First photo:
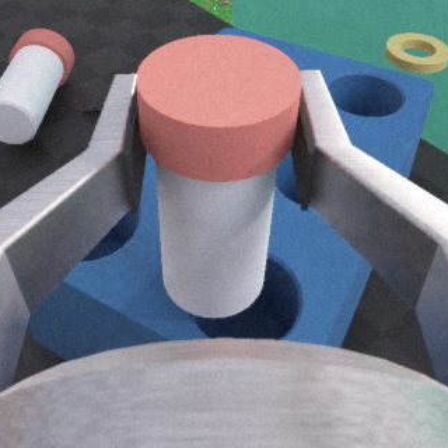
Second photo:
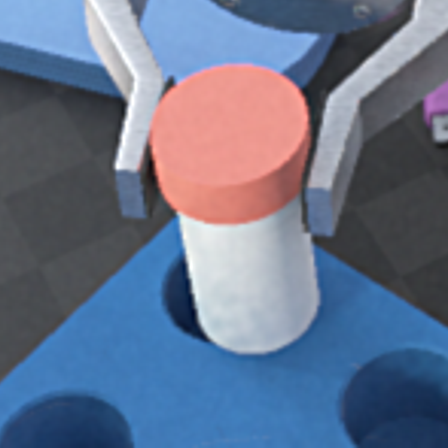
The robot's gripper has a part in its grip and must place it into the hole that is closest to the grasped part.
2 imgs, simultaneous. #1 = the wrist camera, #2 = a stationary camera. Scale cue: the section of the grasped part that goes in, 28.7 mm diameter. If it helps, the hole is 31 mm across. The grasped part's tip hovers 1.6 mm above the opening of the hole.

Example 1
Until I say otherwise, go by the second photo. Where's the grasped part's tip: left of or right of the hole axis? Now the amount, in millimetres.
6.4 mm right
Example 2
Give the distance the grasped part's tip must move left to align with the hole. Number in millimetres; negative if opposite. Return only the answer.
6.4
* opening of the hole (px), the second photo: (229, 286)
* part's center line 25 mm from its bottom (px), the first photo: (214, 215)
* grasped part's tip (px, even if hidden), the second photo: (258, 304)
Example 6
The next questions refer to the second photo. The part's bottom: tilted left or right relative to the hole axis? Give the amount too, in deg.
1 degree right
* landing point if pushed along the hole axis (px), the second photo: (259, 308)
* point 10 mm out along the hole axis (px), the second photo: (225, 262)
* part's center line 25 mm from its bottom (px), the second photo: (248, 241)
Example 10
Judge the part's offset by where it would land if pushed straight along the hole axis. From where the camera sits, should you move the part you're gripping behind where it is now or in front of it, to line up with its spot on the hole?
Behind
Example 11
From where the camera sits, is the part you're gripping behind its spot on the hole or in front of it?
In front
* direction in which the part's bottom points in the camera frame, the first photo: [-0.01, 0.79, 0.61]
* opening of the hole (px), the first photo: (243, 294)
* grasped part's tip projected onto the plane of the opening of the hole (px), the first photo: (213, 277)
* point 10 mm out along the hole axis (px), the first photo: (245, 272)
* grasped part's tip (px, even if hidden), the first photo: (213, 274)
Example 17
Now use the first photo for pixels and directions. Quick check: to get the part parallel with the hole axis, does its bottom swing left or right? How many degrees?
1 degree right
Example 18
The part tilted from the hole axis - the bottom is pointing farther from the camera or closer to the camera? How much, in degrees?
0 degrees
